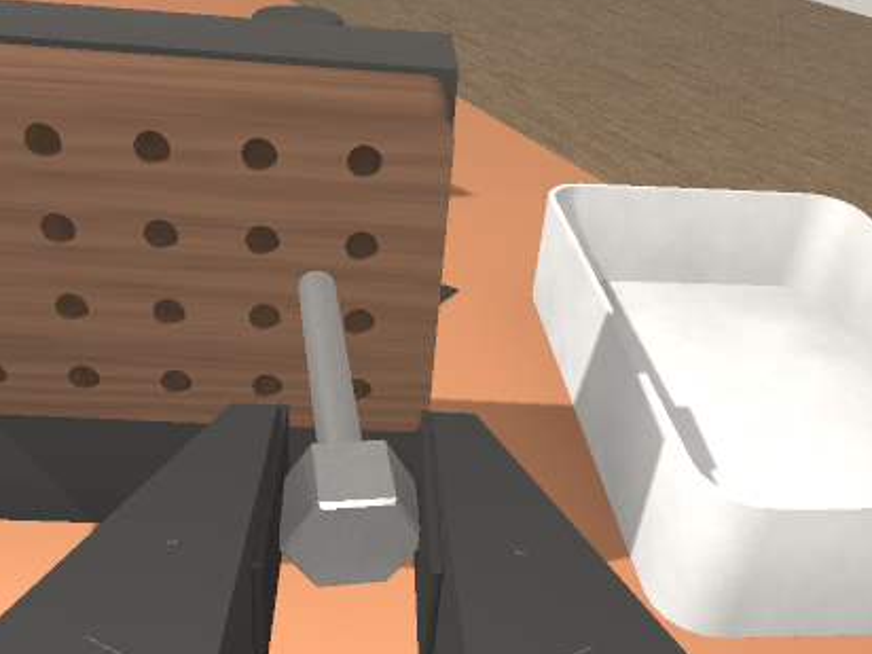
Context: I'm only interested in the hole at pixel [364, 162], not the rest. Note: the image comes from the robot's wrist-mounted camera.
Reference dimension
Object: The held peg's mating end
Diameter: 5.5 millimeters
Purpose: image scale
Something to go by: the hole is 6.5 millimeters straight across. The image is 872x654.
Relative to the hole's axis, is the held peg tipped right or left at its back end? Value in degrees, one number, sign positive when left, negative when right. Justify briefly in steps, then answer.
Tip at (316, 284)
50 mm back along its center line: (354, 538)
If it were straight, that would be at (280, 505)
The difference has a component of 77.9 px right
At about 9.3 px/mm, that's 77.9 / 9.3 = 8.4 mm
Its back end leans asin(8.4 / 50) = 10° that way, so its tip points left
Answer: -10
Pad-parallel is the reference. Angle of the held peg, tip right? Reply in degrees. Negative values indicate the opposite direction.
-8
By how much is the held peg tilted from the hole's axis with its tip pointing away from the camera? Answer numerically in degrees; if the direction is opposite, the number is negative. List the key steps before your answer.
If it were straight, the held peg would be seen about 28° from end-on
It's seen about 34° from end-on
Its back end leans 34 - 28 = 6° away from the camera, so its tip points toward the camera
Answer: -6
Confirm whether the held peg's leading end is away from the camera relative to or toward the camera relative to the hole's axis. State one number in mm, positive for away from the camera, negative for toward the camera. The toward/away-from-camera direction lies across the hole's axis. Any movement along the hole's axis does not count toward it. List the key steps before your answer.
Tip at (316, 284), hole at (364, 162)
Gap along the axis ≈ 40.3 mm
Pushed straight in, it lands at (332, 184)
Its miss has a component of 26.9 px away from the camera
Scale that way ≈ 5.13 px/mm
Offset = 26.9 / 5.13 = 5.2 mm
Answer: 5.2
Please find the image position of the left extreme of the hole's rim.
(347, 159)
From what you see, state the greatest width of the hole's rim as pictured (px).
35 px
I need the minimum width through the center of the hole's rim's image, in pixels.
33 px
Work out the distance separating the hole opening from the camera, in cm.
17.2 cm
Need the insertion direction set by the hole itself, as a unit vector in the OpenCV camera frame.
[-0.04, -0.58, 0.82]
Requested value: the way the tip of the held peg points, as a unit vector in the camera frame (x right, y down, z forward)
[-0.18, -0.66, 0.73]
